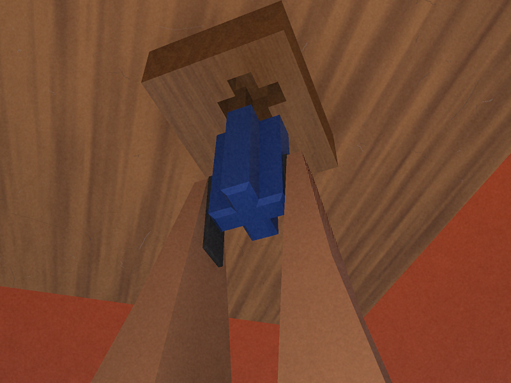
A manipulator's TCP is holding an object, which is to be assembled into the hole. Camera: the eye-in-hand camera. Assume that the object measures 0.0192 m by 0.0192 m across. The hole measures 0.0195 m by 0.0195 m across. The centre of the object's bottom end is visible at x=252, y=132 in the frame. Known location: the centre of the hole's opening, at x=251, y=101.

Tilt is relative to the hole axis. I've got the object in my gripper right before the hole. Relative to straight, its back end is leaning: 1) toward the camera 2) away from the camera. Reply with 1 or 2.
1
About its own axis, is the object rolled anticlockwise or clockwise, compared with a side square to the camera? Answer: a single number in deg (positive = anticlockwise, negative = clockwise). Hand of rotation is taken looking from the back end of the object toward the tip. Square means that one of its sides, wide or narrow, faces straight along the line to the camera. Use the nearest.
23.5
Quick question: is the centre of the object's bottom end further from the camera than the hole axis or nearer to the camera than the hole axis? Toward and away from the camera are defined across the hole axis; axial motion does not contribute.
further
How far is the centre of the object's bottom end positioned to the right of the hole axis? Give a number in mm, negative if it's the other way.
0.3
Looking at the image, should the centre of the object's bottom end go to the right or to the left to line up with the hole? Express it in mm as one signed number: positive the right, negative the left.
-0.3
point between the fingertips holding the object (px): x=253, y=175
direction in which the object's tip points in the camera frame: [0.01, -0.69, 0.72]
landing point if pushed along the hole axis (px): x=252, y=107
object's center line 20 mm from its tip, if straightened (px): x=252, y=181
